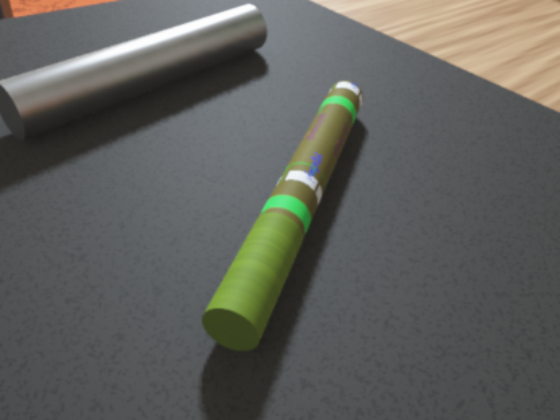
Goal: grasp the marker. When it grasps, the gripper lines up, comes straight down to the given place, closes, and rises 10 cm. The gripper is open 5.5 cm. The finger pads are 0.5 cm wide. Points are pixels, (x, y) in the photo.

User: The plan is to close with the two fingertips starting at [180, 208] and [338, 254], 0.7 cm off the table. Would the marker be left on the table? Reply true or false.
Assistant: false
